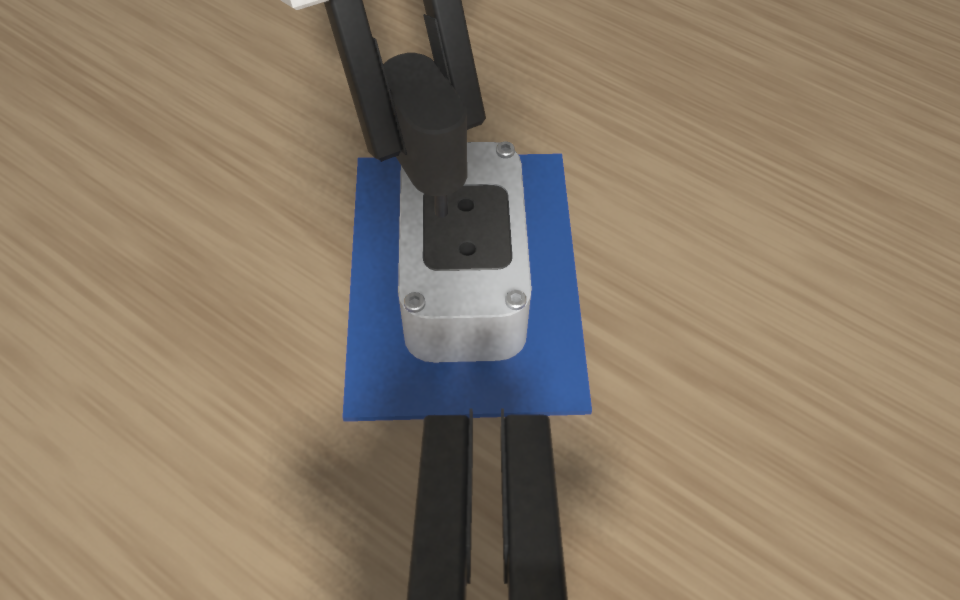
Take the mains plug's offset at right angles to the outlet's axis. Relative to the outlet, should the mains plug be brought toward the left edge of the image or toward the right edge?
It should be brought toward the right edge.
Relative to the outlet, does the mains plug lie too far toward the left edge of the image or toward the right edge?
It lies too far toward the left edge.
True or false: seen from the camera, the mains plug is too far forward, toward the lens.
False
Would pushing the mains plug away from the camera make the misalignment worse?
Yes
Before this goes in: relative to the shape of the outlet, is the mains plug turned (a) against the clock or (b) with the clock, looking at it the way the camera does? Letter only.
a
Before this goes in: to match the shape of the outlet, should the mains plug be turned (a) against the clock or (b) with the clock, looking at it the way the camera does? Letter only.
b
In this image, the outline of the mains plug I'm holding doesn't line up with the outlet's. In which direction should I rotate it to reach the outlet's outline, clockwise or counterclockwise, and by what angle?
Clockwise, 25°.
